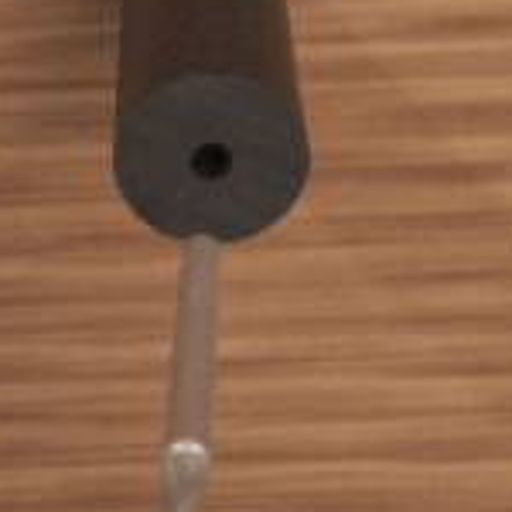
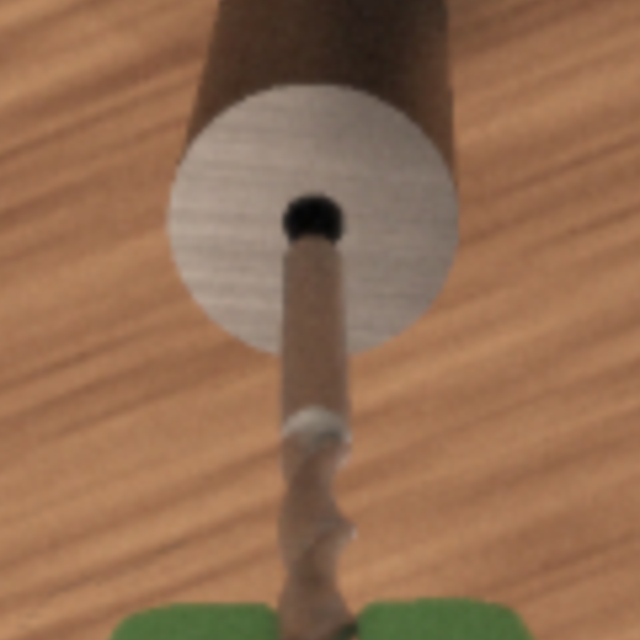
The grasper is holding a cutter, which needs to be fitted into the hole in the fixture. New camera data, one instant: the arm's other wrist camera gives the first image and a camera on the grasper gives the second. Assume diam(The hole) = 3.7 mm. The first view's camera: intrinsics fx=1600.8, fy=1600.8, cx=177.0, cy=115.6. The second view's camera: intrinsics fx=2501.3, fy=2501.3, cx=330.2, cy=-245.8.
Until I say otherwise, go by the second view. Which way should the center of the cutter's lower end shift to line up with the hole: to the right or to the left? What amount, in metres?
0.000 m

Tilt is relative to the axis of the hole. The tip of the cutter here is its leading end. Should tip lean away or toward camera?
toward

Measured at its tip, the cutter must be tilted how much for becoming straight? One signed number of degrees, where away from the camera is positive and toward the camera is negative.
-4°

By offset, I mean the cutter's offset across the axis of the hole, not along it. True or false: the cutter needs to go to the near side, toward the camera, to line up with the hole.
False

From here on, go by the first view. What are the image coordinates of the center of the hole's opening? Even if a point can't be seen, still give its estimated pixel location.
[211, 161]

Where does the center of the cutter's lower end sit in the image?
[201, 248]

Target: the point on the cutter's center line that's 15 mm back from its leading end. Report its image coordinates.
[192, 369]

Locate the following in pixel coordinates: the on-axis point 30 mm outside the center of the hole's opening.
[221, 378]

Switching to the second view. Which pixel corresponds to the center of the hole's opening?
[313, 223]

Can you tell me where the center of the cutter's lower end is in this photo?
[312, 263]

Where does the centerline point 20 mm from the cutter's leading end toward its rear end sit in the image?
[315, 405]

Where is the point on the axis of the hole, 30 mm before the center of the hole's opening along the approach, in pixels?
[290, 459]

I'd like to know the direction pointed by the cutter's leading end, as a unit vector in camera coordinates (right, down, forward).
[-0.01, -0.13, 0.99]

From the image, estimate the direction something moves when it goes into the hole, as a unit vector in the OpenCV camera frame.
[0.03, -0.19, 0.98]

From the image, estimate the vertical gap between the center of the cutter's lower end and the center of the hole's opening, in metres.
0.011

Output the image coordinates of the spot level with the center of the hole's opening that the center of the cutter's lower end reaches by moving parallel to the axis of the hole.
[319, 191]

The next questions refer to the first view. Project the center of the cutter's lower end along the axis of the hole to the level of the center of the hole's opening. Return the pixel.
[199, 178]
